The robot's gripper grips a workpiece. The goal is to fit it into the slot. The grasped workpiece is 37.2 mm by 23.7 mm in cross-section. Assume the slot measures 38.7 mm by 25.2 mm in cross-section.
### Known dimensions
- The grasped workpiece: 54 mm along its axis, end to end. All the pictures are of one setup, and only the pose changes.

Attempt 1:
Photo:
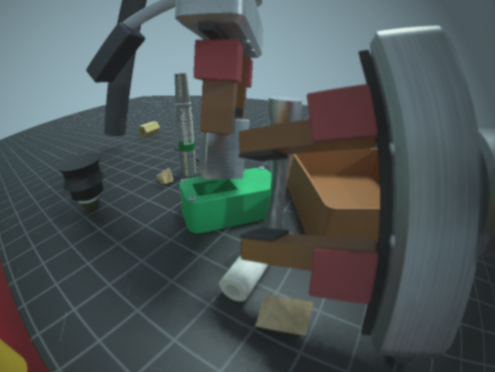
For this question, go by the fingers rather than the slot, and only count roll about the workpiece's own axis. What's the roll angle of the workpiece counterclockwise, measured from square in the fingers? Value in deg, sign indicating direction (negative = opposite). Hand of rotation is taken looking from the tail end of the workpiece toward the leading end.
31
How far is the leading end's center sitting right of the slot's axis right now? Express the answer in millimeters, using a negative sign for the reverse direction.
6
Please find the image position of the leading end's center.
[220, 174]
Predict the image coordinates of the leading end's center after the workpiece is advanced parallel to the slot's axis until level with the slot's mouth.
[220, 185]

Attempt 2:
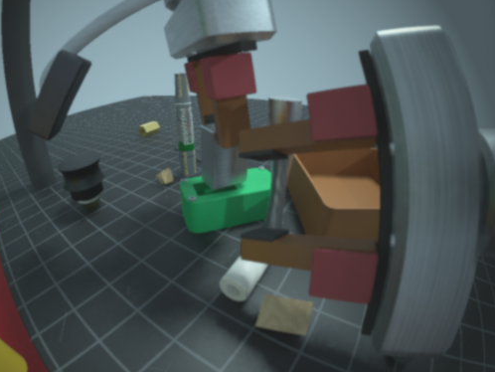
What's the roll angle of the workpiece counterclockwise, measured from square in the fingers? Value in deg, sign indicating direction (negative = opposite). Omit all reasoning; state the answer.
11
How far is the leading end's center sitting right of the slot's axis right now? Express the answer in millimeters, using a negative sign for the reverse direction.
9
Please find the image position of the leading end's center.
[224, 180]
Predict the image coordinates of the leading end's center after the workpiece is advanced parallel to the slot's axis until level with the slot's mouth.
[224, 185]

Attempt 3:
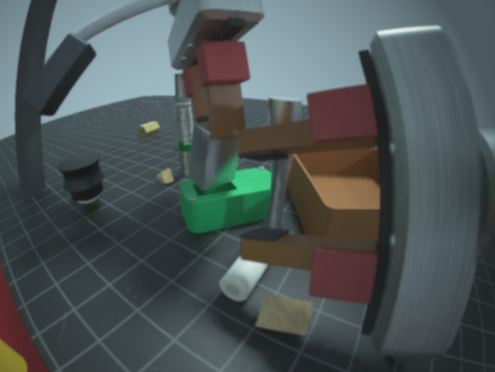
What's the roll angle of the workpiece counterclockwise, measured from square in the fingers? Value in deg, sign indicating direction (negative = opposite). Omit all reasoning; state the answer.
22
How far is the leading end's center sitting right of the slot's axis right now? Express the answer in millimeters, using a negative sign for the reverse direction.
-3
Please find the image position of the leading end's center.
[211, 179]
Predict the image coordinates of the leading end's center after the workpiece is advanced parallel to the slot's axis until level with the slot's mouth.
[211, 186]

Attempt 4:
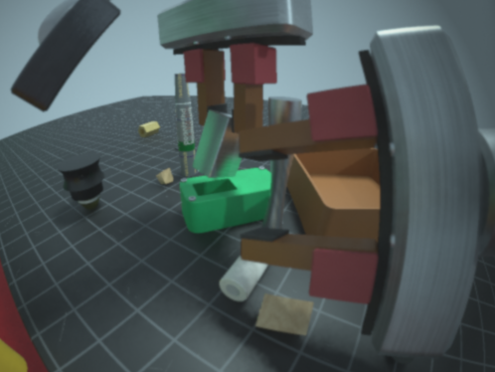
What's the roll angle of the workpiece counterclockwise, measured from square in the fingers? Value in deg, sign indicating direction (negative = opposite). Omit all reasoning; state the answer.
1
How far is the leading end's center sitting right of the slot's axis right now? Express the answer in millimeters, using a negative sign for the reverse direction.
0
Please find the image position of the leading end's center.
[214, 172]
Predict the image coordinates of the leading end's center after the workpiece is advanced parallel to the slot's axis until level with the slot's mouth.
[214, 186]

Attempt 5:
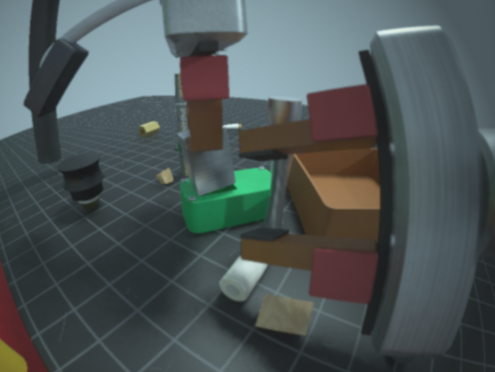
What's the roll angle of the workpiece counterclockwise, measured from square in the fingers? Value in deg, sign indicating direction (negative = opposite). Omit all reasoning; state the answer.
13
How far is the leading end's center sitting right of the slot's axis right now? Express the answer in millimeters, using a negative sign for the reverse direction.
-1
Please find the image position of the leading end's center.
[213, 184]
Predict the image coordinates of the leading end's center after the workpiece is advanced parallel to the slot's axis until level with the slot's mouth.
[213, 188]

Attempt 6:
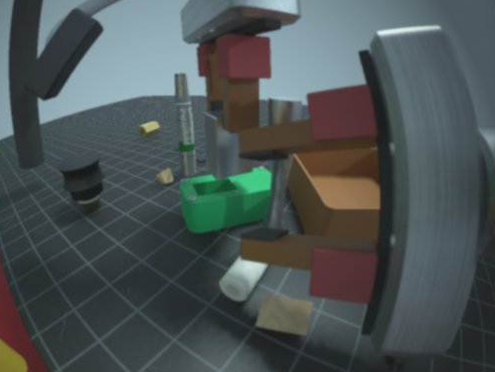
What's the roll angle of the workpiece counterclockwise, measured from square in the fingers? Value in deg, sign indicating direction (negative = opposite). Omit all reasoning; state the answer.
6
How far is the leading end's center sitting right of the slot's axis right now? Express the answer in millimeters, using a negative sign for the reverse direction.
14
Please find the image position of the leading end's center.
[229, 170]
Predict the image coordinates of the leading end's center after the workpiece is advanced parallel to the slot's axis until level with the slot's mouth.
[229, 187]

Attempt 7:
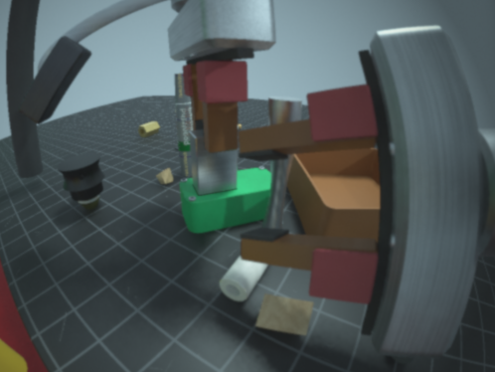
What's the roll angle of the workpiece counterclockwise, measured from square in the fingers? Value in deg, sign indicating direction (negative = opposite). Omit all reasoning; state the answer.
0
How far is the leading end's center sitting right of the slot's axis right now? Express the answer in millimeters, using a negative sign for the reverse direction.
0
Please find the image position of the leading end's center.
[214, 186]
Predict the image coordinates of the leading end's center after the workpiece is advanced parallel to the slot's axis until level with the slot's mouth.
[214, 186]

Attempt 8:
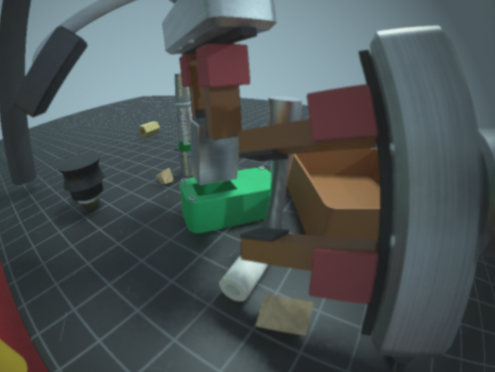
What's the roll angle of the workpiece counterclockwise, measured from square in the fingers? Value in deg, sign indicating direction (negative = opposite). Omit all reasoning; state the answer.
0
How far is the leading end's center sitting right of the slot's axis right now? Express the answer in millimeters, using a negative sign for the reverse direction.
0
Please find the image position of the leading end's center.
[214, 176]
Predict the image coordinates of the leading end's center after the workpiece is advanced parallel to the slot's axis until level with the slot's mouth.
[214, 186]
